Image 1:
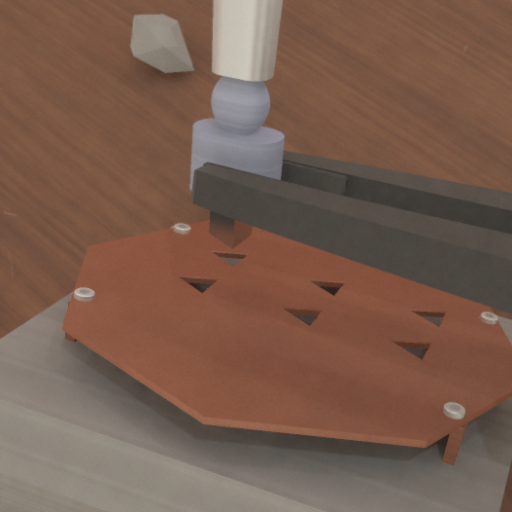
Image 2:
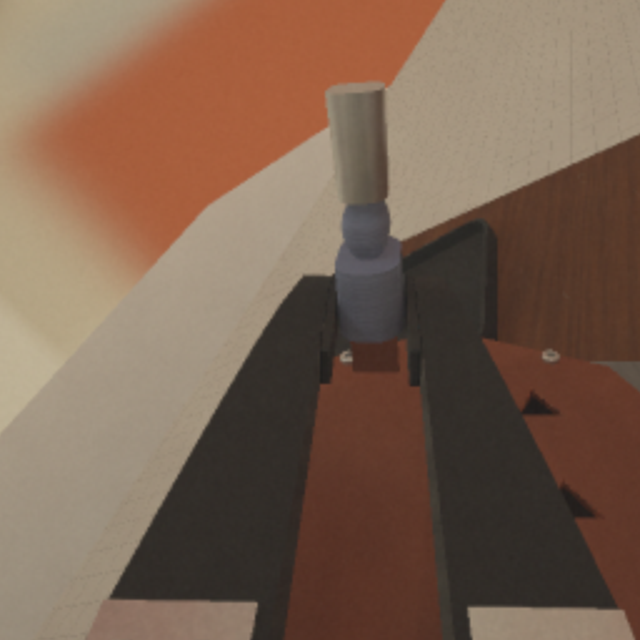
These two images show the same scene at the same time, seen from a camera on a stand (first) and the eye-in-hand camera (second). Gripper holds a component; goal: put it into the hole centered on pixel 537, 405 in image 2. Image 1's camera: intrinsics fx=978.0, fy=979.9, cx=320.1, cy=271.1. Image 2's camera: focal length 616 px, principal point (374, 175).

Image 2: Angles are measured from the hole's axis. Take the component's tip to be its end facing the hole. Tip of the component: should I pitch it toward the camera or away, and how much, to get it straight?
Away, 3.0°
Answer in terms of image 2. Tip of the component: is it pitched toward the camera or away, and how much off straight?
Toward, 3.0°
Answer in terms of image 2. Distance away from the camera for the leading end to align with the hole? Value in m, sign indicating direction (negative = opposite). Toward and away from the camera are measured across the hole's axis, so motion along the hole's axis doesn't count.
0.0206
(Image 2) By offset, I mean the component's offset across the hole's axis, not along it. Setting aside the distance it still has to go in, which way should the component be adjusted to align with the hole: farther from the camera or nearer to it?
Farther
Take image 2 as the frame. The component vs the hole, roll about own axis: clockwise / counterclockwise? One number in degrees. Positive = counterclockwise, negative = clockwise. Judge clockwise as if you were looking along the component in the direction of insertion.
-4.0
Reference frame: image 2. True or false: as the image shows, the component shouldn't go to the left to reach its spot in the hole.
True
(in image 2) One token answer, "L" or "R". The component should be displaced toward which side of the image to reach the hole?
R
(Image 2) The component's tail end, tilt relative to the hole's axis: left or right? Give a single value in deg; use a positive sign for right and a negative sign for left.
-4.0
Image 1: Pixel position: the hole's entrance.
(230, 256)
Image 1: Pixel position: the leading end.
(231, 239)
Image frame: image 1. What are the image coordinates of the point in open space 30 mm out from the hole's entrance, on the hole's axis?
(245, 164)
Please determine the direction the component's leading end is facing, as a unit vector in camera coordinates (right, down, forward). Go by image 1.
[-0.10, 0.90, 0.42]
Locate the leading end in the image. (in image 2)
(377, 365)
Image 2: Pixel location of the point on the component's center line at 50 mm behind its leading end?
(361, 164)
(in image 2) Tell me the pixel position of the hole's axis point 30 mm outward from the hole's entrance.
(546, 310)
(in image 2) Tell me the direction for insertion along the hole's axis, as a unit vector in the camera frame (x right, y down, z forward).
[0.01, 0.94, 0.33]
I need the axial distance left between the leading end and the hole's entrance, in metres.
0.0238 m
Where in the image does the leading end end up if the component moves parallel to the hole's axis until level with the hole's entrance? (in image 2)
(378, 444)
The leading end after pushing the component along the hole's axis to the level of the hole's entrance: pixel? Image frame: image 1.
(218, 321)
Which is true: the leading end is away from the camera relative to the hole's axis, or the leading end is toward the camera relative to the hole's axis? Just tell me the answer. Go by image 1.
Toward
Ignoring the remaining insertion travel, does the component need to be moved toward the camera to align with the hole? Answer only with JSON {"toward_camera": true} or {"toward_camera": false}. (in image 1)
{"toward_camera": false}
